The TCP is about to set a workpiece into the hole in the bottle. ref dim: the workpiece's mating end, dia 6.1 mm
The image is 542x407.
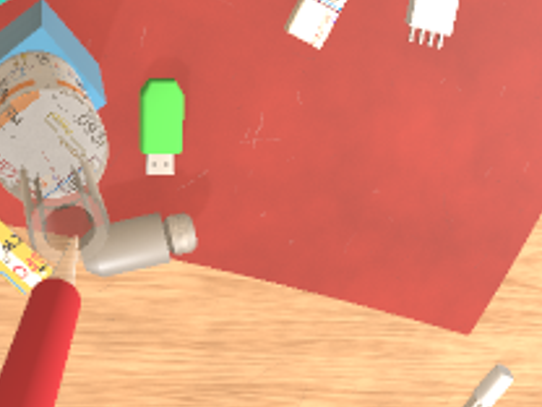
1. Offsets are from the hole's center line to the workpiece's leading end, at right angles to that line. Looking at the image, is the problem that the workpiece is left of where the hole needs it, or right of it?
It's right of it.
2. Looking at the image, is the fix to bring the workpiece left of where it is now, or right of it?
The fix is to bring it left.
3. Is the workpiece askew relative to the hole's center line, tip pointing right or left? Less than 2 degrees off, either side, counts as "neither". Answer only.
right
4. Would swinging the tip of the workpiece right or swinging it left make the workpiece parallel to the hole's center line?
left
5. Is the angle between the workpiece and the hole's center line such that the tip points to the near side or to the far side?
far side
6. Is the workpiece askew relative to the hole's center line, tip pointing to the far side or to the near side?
far side
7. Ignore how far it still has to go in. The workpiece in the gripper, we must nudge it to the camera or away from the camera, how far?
Away from the camera, 3 mm.
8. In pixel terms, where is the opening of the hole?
(69,229)
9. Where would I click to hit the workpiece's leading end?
(75,236)
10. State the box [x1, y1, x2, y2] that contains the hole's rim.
[42, 204, 95, 252]
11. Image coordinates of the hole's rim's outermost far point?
(74,251)
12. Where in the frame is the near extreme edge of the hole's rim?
(63,205)
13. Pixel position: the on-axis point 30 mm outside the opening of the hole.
(84,295)
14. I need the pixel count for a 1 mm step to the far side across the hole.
3.8
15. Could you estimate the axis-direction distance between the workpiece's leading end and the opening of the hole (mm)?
11 mm
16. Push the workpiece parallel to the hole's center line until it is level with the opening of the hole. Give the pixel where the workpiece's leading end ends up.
(70,215)
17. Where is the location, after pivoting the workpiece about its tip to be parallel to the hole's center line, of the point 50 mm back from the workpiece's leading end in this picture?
(109,376)
